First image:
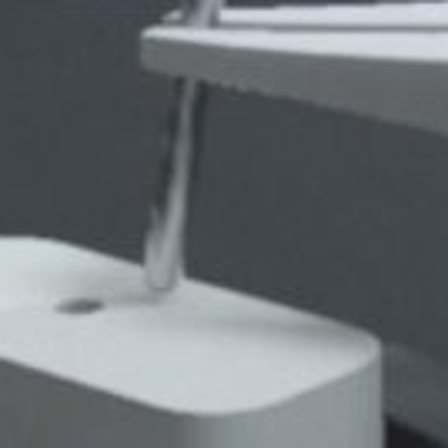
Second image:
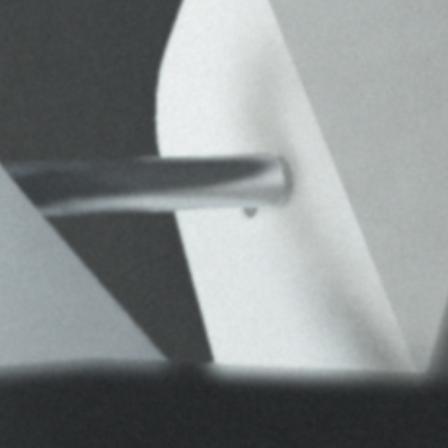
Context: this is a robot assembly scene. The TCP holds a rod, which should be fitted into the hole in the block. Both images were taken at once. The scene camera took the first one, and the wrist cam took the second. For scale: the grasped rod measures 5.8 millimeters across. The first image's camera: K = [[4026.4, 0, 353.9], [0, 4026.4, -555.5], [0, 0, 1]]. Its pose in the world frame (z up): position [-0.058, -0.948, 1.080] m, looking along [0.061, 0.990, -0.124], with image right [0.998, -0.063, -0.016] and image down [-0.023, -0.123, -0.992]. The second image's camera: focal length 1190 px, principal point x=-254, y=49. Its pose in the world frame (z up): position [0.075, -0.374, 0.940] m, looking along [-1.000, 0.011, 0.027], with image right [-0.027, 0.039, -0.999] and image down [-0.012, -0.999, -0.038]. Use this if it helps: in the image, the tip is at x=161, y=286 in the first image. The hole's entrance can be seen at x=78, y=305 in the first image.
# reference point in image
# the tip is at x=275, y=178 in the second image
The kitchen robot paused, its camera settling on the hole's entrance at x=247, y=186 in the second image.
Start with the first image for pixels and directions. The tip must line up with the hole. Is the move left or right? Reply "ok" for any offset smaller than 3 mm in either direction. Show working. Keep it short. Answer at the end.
Tip at x=161, y=286, hole at x=78, y=305
Gap along the axis ≈ 1.8 mm
Pushed straight in, it lands at x=162, y=298
Its miss has a component of 83.6 px right
Scale that way ≈ 6.94 px/mm
Offset = 83.6 / 6.94 = 12.0 mm
Answer: left
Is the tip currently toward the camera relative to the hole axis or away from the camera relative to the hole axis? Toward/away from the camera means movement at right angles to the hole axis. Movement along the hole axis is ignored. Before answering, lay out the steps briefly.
The first image: tip at x=161, y=286, hole at x=78, y=305
The second image: tip at x=275, y=178, hole at x=247, y=186
Let g be the gap along the axis, d the offset away from the first image's camera, and s the offset to the right in the first image
s ≈ 12.0 mm
In the first image it looks 2.3 mm out along the axis: 0.94 g + 0.33 d = 2.3
In the second image it looks -0.9 mm across the axis (down is positive): -1.0 d + 0.08 s = -0.9
Solving: g = 1.8 mm, d = 1.9 mm
Answer: away
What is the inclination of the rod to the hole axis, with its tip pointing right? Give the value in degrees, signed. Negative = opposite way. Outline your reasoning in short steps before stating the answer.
Tip at x=161, y=286
30 mm back along its center line: x=189, y=90
If it were straight, that would be at x=157, y=84
The difference has a component of 32.1 px right
At about 6.97 px/mm, that's 32.1 / 6.97 = 4.6 mm
Its back end leans asin(4.6 / 30) = 9° that way, so its tip points left
Answer: -9
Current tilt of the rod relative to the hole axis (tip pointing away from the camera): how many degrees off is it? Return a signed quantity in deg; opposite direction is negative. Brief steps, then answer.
If it were straight, the rod would be seen about 71° from end-on
It's seen about 68° from end-on
Its back end leans 71 - 68 = 3° toward the camera, so its tip points away from the camera
Answer: 3
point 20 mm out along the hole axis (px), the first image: x=75, y=171
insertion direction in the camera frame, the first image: [0.02, 0.99, 0.12]
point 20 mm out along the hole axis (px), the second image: x=75, y=179
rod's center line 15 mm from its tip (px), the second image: x=142, y=184
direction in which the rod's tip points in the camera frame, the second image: [0.99, -0.03, 0.13]
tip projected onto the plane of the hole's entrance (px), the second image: x=292, y=179
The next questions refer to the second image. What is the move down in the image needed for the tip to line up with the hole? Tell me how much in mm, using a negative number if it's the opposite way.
1.0
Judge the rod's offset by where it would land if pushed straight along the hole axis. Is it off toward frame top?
Yes
